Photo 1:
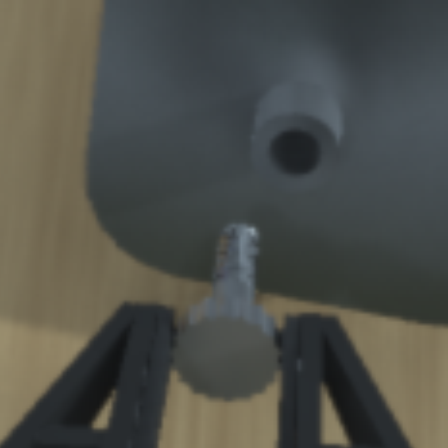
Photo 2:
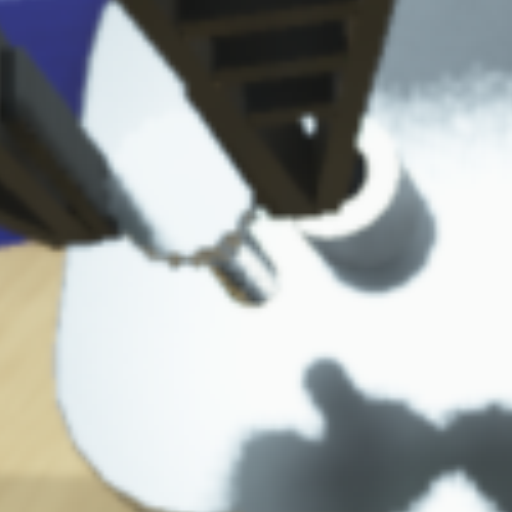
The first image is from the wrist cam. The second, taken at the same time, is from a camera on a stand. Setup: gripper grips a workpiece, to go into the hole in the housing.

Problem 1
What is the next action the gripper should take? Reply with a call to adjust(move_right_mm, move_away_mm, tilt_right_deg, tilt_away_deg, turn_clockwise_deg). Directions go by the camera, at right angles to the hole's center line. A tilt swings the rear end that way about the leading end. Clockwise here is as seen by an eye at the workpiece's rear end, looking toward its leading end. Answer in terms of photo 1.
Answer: adjust(4.3, -8.8, -2, 0, 0)
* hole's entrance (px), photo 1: (294, 153)
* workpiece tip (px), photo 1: (239, 240)
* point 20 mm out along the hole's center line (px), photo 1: (283, 270)
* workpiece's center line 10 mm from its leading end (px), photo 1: (232, 301)
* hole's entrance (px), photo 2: (334, 173)
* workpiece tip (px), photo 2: (254, 283)
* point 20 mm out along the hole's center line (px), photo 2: (252, 54)
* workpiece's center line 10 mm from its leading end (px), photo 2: (214, 230)
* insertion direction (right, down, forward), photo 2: [0.28, 0.21, 0.94]
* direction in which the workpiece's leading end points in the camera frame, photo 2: [0.25, 0.21, 0.94]
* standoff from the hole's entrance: 0.003 m
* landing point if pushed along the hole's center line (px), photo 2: (267, 299)
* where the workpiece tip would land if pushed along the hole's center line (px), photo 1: (241, 222)
